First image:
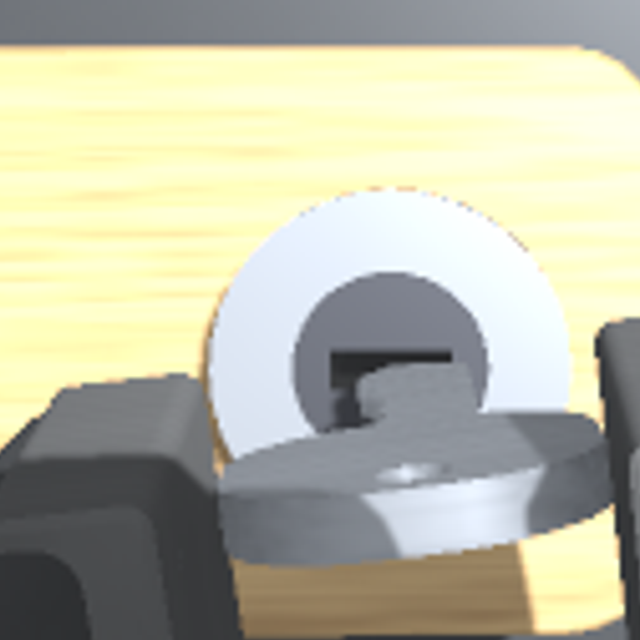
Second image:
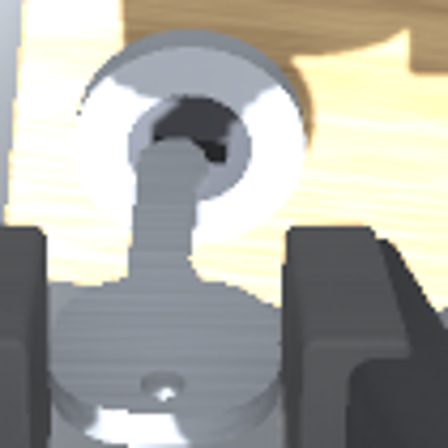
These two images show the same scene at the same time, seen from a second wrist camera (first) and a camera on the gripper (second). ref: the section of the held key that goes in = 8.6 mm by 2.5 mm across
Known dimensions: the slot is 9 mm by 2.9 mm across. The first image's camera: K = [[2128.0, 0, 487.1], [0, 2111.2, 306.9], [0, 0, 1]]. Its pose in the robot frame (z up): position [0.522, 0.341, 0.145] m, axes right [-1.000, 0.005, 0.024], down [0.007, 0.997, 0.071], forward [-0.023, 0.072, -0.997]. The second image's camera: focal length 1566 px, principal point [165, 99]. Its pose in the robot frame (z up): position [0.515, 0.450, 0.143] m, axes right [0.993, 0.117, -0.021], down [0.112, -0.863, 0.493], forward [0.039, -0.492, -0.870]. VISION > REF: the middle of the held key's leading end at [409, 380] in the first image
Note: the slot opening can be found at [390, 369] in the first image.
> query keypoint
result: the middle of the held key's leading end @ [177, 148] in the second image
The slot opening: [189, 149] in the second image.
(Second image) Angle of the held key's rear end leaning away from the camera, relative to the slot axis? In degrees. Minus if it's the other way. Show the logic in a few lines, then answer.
Leading end at [177, 148]
50 mm back along its center line: [161, 429]
If it were straight, that would be at [169, 447]
The difference has a component of 16.9 px nearer to the camera
At about 8.79 px/mm, that's 16.9 / 8.79 = 1.9 mm
Its rear end leans asin(1.9 / 50) = 2° that way, so its leading end points further from the camera
Answer: -2
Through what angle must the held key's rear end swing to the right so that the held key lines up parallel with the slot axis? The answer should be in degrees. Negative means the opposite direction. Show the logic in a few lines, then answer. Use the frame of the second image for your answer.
Leading end at [177, 148]
50 mm back along its center line: [161, 429]
If it were straight, that would be at [169, 447]
The difference has a component of 8.7 px to the left
At about 11.53 px/mm, that's 8.7 / 11.53 = 0.8 mm
Its rear end leans asin(0.8 / 50) = 1° that way, so its leading end points to the right
Answer: 1
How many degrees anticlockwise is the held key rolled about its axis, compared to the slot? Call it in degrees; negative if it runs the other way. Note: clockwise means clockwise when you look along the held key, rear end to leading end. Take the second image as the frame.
7
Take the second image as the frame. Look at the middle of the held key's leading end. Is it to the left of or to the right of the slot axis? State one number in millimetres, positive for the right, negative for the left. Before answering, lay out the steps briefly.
Leading end at [177, 148], slot at [189, 149]
Gap along the axis ≈ 1.1 mm
Pushed straight in, it lands at [177, 143]
Its miss has a component of 11.6 px to the left
Scale that way ≈ 8.65 px/mm
Offset = 11.6 / 8.65 = 1.3 mm
Answer: -1.3
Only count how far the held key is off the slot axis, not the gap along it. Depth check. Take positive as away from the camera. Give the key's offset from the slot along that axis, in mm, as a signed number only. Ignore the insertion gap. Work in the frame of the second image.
-0.9
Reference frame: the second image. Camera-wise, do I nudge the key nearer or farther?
farther
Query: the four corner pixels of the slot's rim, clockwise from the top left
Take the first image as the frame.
[329, 350], [451, 349], [451, 388], [329, 389]
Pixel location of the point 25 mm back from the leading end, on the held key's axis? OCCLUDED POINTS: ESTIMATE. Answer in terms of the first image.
[412, 437]
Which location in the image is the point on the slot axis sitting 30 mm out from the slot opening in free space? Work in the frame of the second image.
[186, 307]
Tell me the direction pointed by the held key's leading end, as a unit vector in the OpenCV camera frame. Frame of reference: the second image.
[0.04, -0.46, 0.89]
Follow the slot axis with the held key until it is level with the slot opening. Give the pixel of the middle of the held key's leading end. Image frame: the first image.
[410, 379]
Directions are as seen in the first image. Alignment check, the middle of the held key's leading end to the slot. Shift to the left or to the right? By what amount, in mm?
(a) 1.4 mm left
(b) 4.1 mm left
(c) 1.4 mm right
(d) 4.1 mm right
a
